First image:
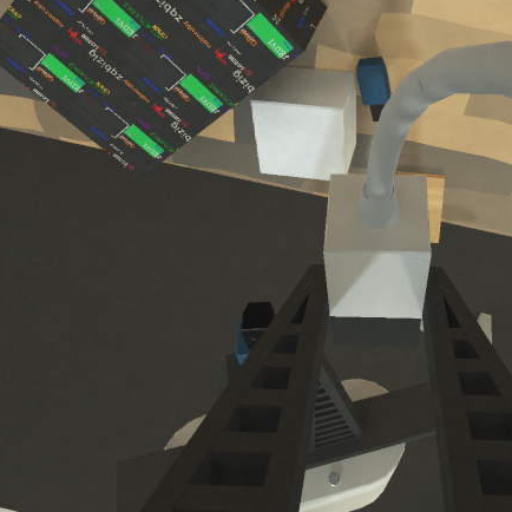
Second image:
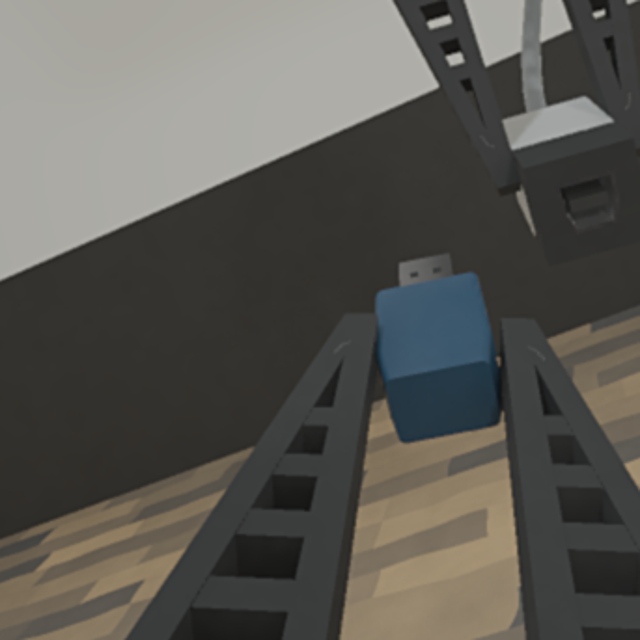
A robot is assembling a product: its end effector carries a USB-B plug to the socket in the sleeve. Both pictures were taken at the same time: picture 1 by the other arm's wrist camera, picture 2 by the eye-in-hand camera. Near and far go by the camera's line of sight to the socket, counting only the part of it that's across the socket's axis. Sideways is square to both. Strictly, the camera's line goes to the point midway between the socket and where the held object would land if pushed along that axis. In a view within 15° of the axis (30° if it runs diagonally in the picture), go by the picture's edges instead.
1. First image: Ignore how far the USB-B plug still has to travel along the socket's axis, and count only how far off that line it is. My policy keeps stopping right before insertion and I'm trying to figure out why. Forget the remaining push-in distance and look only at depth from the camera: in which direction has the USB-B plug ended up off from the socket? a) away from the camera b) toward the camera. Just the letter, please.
a

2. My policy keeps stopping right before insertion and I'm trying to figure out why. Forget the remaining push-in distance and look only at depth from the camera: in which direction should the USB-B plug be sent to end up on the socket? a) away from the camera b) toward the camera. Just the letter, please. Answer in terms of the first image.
b
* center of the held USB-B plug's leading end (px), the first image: (258, 315)
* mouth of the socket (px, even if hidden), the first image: (375, 308)
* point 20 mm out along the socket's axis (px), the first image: (374, 345)
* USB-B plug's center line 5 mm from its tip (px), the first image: (261, 323)
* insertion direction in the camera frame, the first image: [-0.01, -0.67, -0.74]
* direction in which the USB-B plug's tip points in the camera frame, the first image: [-0.01, -0.64, -0.77]
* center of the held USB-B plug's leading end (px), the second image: (428, 278)
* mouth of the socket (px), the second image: (590, 203)
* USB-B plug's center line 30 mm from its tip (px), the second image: (440, 377)
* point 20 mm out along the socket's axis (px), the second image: (620, 244)
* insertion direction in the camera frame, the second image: [0.00, -0.23, 0.97]
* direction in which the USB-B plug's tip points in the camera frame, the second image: [-0.01, -0.27, 0.96]
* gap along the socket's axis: 8.5 mm
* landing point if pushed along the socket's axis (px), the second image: (426, 259)
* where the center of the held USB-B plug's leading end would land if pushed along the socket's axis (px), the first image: (253, 298)
